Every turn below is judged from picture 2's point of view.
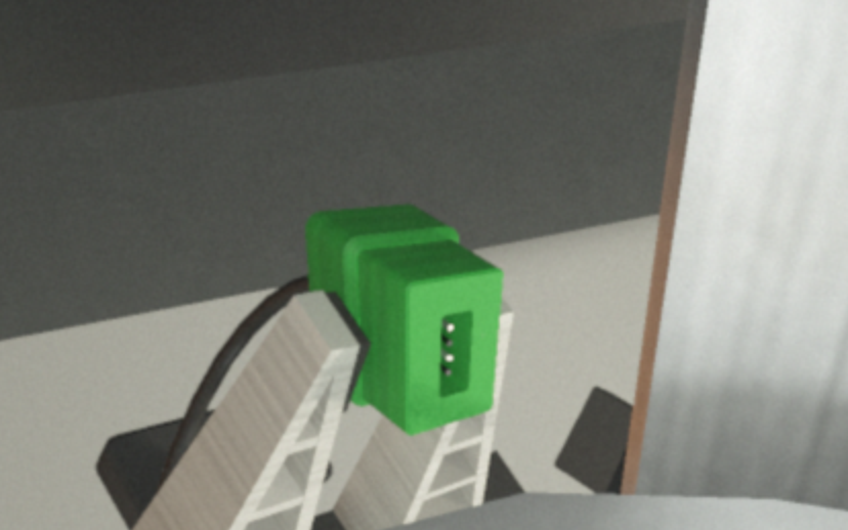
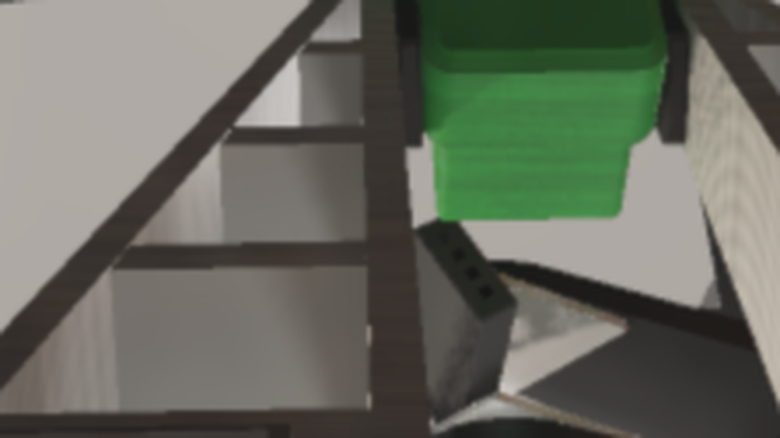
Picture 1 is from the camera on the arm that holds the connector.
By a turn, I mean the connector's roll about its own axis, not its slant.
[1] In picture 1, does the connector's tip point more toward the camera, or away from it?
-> away
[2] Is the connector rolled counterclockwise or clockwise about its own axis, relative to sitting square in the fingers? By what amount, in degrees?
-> 30° counterclockwise
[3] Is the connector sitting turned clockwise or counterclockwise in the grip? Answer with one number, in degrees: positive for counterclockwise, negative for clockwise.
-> 30
